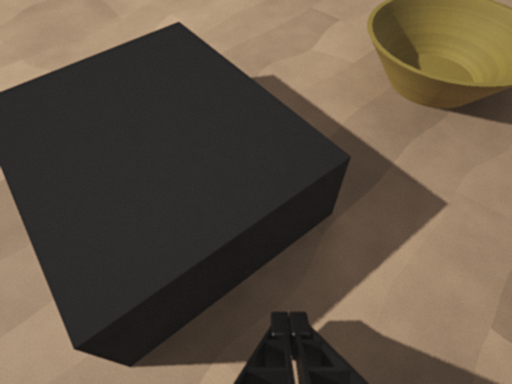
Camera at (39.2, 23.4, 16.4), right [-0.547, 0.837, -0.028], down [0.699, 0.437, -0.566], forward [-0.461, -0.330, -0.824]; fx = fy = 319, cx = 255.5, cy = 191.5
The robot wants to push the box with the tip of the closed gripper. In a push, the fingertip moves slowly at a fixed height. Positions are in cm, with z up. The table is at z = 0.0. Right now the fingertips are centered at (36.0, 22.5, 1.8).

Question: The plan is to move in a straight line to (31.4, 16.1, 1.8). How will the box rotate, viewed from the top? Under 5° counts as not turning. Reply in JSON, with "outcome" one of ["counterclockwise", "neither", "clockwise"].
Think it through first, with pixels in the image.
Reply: The push goes from (288, 324) to (230, 184).
In the image, it goes mostly up.
The center of mass is at (159, 159). Projected to the push's height, it's at (163, 168).
The push's line passes right of the center of mass.
Pushing up, right of the center of mass, turns it counterclockwise.
Answer: {"outcome": "counterclockwise"}
